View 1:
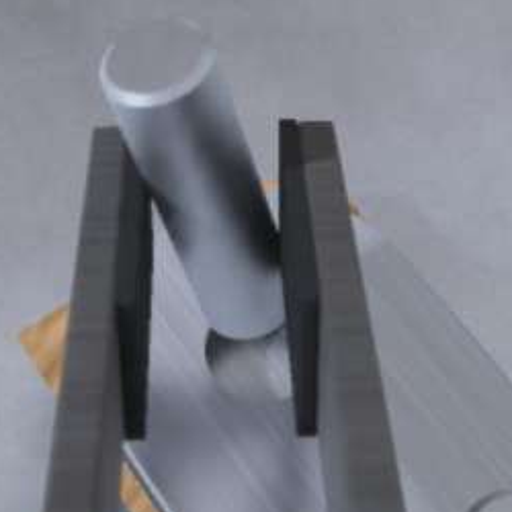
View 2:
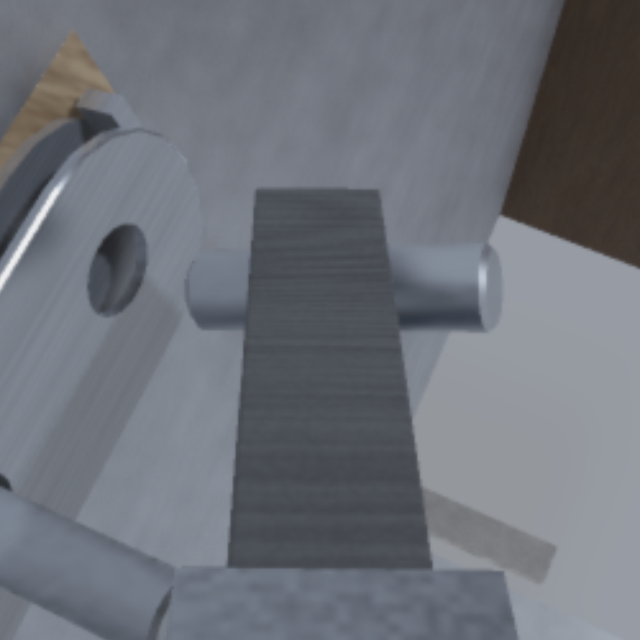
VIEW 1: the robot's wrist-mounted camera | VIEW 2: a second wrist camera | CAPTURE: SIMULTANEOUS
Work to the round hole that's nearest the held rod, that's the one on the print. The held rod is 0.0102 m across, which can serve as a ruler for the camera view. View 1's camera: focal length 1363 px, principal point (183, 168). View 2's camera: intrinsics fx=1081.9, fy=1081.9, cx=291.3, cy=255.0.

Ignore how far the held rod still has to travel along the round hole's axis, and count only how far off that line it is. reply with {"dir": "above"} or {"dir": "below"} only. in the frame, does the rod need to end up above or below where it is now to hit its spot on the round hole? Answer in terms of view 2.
{"dir": "below"}
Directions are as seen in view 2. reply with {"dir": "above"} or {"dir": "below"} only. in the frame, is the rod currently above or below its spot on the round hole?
{"dir": "above"}
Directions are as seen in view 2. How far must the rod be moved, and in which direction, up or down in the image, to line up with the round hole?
0.9 mm down
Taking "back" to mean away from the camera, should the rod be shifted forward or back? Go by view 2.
back
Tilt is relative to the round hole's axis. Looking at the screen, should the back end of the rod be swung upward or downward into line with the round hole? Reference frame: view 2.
downward
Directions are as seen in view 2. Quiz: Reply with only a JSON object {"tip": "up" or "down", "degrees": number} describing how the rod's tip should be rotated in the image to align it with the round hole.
{"tip": "up", "degrees": 16}
